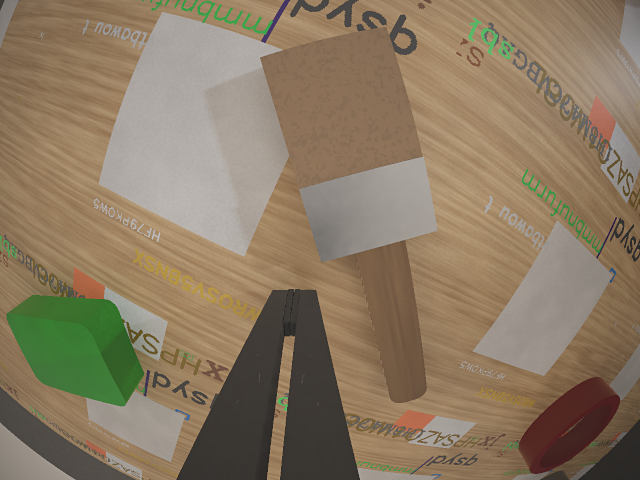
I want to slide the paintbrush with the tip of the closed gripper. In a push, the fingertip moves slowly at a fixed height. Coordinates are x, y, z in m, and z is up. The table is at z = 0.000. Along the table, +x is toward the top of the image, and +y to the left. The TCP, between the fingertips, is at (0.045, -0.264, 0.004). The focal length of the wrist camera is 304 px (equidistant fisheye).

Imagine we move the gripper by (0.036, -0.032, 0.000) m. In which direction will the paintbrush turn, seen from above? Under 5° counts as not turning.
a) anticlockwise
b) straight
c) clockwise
b
